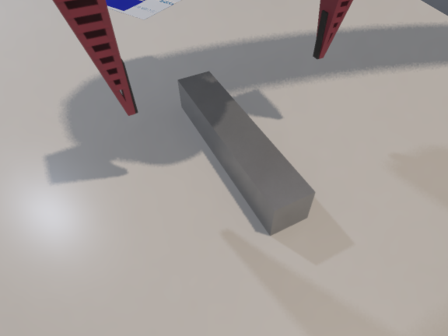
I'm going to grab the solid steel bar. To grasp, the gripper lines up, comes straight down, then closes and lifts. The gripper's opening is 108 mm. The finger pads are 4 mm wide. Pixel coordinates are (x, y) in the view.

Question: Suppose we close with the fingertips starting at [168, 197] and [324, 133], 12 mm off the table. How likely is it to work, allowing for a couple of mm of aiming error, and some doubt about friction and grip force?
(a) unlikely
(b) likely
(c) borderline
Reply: b
